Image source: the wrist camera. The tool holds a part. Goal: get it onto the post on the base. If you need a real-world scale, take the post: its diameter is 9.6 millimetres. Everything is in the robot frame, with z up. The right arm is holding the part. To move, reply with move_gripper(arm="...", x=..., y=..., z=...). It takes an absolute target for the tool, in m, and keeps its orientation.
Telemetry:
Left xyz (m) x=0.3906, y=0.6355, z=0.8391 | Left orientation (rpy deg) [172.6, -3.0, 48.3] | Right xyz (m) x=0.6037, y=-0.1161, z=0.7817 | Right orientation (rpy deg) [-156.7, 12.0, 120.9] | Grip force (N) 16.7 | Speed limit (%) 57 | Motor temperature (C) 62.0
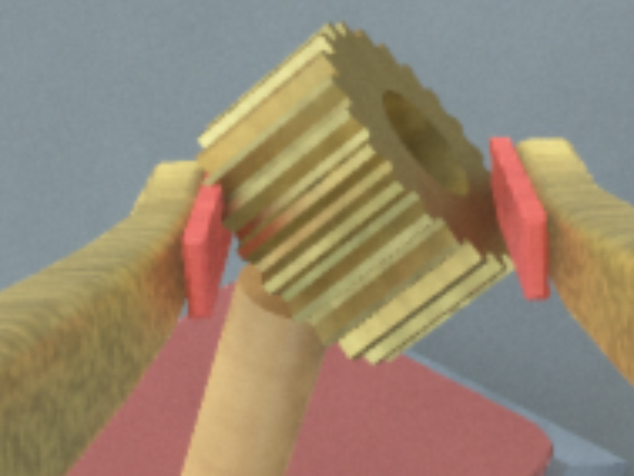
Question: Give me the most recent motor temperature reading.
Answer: 62.0 C

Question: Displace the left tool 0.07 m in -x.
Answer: move_gripper(arm="left", x=0.3206, y=0.6355, z=0.8391)
